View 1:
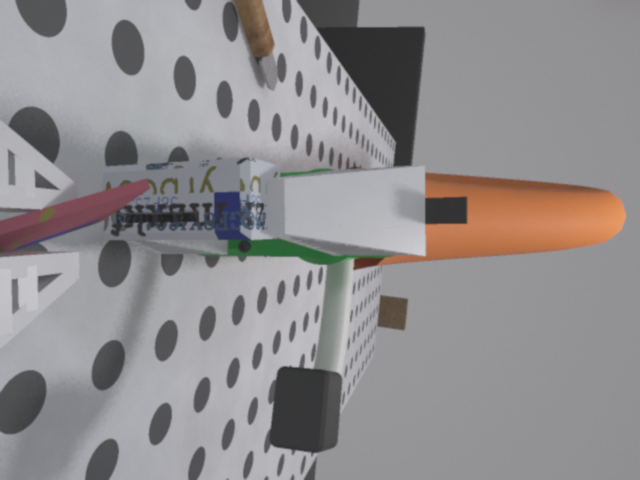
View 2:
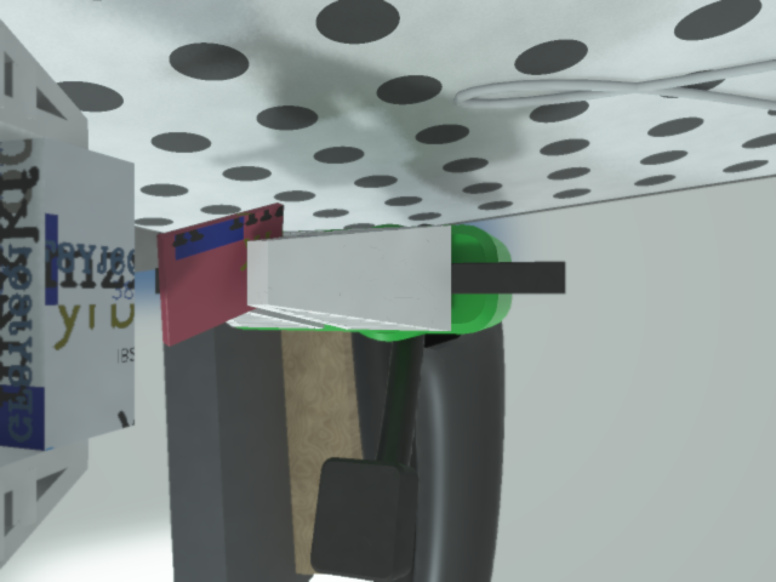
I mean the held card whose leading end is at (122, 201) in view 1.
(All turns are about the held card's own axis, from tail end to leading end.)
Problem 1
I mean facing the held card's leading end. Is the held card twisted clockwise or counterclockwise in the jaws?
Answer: clockwise

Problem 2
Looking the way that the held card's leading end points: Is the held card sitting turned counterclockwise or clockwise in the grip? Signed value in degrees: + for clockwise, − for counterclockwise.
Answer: -16

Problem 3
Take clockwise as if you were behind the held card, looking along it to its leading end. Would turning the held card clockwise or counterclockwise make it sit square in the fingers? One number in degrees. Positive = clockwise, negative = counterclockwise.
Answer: +16

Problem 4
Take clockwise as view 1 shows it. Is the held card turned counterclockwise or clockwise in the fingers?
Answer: counterclockwise

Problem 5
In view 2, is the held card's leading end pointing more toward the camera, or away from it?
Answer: toward
